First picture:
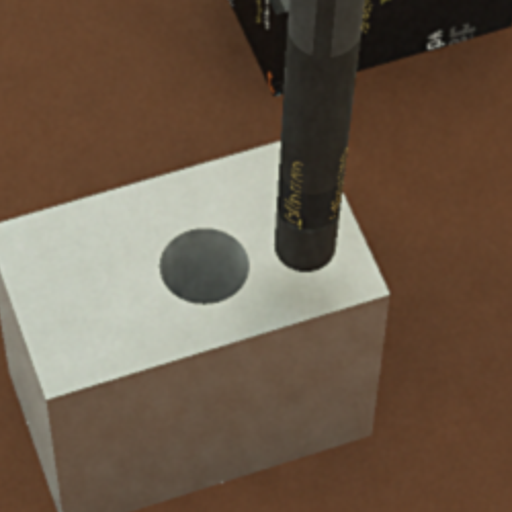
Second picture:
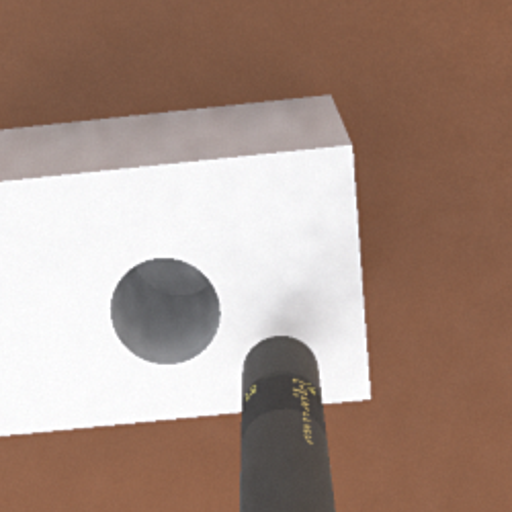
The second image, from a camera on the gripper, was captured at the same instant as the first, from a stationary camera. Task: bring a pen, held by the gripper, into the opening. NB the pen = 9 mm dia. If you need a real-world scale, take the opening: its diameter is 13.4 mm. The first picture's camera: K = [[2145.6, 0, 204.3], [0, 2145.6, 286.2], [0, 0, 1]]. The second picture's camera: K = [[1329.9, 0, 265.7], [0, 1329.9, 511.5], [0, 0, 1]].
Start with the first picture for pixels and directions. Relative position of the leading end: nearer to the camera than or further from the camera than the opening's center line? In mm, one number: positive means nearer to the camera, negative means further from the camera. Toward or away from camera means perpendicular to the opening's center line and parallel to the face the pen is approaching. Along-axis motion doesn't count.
1
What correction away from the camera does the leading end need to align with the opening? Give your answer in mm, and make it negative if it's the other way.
1
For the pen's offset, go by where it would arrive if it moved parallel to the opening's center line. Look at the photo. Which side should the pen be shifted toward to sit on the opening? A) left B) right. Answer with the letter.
A
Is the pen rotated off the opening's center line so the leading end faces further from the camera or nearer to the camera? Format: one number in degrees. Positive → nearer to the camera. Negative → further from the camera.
-2.9
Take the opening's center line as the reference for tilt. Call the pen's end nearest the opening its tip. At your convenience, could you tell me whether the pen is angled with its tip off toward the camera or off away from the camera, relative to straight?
Away
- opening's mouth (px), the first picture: (204, 265)
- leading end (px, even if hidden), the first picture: (304, 248)
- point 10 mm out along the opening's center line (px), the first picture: (203, 228)
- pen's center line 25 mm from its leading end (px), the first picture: (313, 155)
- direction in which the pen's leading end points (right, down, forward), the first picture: [0.00, 0.48, 0.88]
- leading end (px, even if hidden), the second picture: (280, 368)
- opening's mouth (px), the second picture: (165, 312)
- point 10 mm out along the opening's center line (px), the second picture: (160, 336)
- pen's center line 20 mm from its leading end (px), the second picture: (283, 439)
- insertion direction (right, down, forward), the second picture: [-0.01, -0.42, 0.91]
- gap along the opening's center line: 7 mm
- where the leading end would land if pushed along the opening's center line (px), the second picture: (279, 350)
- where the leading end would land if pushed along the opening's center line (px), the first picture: (303, 274)
